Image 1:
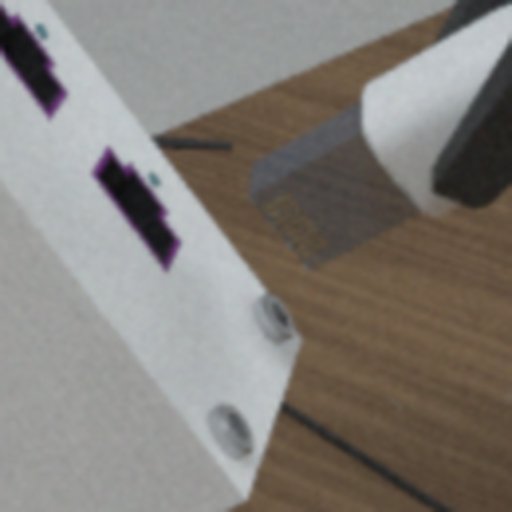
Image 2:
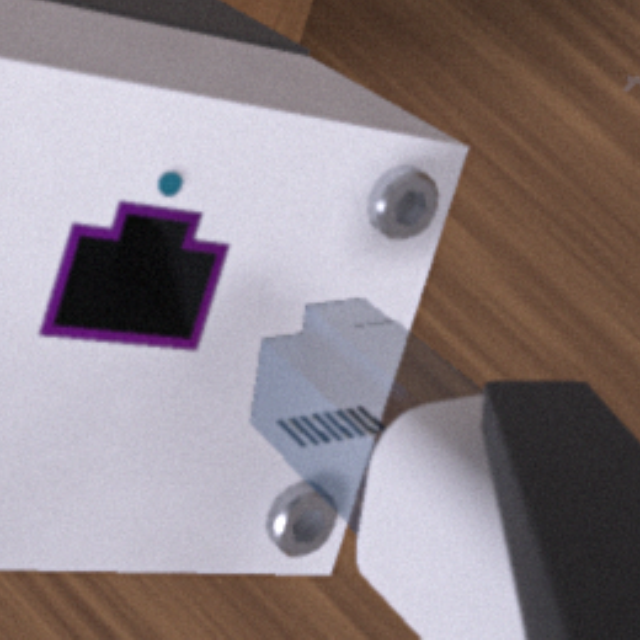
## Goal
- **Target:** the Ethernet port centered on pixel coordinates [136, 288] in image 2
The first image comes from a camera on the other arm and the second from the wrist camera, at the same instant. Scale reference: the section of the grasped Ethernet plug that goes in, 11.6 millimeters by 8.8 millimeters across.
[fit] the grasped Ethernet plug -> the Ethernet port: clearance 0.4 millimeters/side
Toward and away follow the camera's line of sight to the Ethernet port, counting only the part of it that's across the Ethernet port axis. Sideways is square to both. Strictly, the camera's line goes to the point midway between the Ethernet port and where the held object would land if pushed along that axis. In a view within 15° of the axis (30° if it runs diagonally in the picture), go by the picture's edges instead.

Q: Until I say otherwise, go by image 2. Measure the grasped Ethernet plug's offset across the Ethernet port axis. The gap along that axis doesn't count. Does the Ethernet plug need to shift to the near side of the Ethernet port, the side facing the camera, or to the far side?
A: near
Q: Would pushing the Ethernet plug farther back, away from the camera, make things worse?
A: Yes
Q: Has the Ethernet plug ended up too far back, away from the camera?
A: Yes
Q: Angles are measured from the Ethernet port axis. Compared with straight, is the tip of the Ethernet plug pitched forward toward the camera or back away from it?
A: The tip is pitched forward toward the camera.
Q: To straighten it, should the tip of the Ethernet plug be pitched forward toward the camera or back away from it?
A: The tip should be pitched back away from the camera.
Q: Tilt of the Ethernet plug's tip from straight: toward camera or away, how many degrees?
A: Toward, 2°
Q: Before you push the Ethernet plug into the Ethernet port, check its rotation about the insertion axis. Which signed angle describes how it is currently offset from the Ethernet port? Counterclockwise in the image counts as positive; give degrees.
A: +12°
